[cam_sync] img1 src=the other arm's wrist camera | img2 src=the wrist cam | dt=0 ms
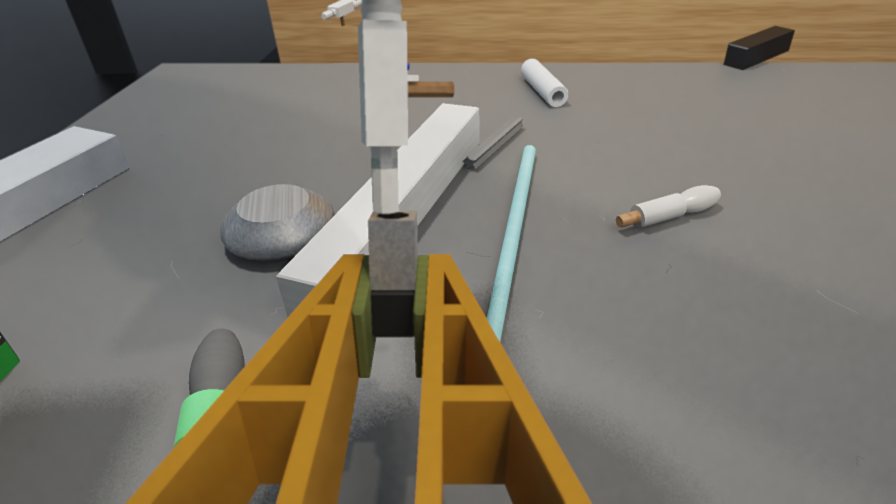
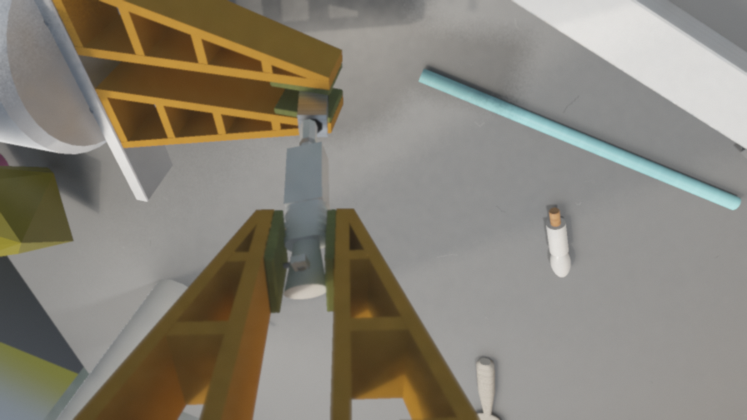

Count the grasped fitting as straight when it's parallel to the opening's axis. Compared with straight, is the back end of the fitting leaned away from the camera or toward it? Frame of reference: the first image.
Away from the camera

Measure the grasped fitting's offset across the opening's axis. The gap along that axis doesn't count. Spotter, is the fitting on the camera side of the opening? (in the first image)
Yes

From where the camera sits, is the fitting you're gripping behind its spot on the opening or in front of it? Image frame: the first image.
In front

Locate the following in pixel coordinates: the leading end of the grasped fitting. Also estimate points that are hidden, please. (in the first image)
[385, 211]

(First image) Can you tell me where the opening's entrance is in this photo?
[393, 215]

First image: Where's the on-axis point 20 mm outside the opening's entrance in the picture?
[390, 107]

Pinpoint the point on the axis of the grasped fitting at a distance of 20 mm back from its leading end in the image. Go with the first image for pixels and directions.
[383, 101]

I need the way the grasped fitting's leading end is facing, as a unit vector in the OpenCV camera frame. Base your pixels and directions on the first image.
[0.00, 0.97, 0.26]

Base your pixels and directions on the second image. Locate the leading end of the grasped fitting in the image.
[308, 125]

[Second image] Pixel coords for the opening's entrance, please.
[312, 126]

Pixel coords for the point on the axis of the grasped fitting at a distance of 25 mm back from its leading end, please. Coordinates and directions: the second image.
[307, 186]

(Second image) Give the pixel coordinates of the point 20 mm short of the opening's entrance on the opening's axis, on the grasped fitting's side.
[310, 173]

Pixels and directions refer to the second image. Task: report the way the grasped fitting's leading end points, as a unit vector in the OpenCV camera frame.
[-0.07, -0.77, 0.64]

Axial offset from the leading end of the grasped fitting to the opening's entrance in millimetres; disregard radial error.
1.1 mm

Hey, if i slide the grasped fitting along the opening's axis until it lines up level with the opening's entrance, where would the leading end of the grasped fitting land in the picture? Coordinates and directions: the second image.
[308, 123]

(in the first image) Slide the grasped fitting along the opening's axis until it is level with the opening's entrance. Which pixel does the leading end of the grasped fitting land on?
[385, 216]
